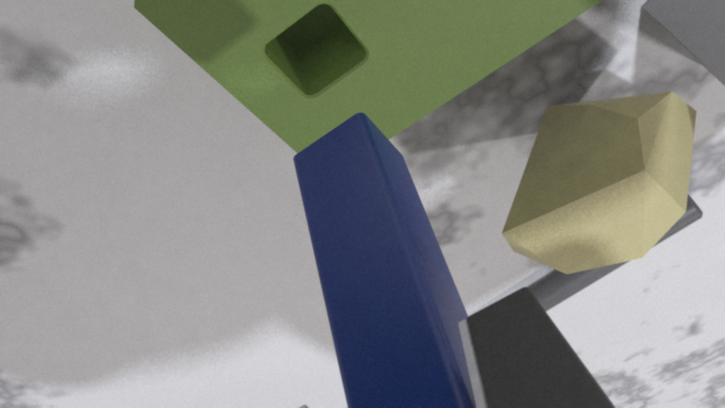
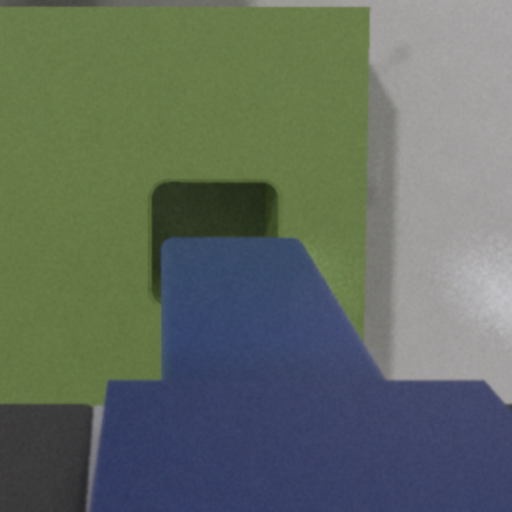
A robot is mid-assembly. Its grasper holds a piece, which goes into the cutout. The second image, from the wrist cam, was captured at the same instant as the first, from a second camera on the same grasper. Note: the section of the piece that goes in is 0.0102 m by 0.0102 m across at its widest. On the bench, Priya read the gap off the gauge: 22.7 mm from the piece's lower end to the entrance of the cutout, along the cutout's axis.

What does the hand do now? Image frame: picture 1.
It's lined up and straight, so guide it straight in.
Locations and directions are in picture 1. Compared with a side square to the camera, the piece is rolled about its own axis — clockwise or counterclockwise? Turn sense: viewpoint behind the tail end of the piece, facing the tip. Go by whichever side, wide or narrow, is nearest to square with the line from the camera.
counterclockwise
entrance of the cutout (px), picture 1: (317, 53)
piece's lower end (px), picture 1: (349, 157)
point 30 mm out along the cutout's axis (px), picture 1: (362, 198)
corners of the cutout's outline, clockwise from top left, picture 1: (260, 50), (325, 0), (370, 56), (309, 100)
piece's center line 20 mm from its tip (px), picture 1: (391, 291)
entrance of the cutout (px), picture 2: (215, 245)
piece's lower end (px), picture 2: (232, 307)
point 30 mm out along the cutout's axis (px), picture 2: (237, 338)
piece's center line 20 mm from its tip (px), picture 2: (255, 401)
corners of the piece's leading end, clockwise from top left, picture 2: (160, 236), (304, 236), (302, 376), (160, 376)
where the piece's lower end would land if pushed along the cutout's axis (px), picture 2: (216, 243)
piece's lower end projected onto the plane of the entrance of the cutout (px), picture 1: (317, 54)
